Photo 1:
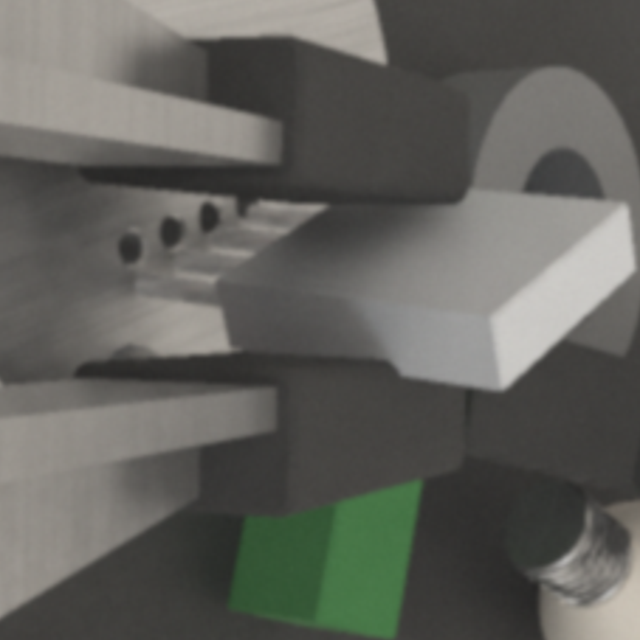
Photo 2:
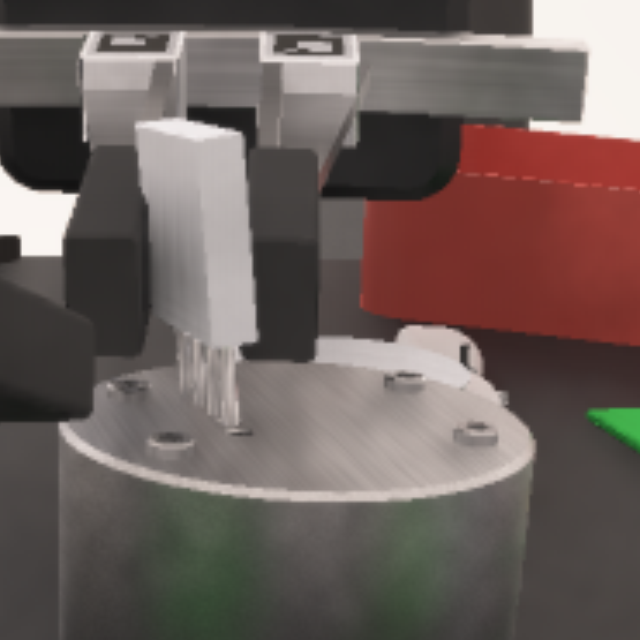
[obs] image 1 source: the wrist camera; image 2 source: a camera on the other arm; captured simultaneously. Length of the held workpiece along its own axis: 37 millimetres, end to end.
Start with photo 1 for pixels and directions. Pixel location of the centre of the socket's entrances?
[192, 224]
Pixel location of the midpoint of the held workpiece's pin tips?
[200, 248]
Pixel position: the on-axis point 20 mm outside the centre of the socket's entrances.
[373, 221]
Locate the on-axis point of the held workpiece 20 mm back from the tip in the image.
[386, 270]
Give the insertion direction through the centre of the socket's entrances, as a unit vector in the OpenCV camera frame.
[-0.82, 0.00, 0.58]
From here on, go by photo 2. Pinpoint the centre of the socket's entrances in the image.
[224, 416]
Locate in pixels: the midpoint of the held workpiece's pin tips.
[208, 409]
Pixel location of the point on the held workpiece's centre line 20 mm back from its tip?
[197, 260]
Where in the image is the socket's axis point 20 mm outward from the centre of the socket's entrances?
[229, 266]
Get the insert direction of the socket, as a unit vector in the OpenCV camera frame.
[0.00, 0.93, 0.37]
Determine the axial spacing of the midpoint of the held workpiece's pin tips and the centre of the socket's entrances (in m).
0.0009
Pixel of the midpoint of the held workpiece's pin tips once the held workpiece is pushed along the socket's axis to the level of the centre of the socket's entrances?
[208, 415]
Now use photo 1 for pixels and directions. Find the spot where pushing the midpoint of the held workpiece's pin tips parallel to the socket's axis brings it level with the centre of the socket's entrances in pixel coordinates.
[193, 248]
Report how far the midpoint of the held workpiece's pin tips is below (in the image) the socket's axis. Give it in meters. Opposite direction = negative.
0.0021
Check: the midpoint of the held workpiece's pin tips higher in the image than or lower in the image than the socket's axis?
lower
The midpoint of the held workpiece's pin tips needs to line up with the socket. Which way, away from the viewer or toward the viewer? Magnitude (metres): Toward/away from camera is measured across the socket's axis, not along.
0.0000 m
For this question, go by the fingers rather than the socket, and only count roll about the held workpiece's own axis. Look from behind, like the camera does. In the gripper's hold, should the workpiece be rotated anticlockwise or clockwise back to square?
It should be rotated clockwise by 25 degrees.
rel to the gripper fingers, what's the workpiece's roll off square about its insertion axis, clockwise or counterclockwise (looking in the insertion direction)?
counterclockwise
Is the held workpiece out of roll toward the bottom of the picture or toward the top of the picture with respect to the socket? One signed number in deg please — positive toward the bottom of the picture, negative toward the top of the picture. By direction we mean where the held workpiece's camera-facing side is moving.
8
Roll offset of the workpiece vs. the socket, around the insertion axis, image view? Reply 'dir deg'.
ccw 8
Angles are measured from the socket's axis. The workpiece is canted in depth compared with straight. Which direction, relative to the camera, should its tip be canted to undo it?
Away from the camera
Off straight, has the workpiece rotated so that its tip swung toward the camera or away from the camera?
Toward the camera
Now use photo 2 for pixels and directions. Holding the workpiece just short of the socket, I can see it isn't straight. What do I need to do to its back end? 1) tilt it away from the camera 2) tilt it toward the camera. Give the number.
1
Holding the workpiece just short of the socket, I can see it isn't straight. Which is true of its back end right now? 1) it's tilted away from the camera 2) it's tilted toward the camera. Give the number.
2
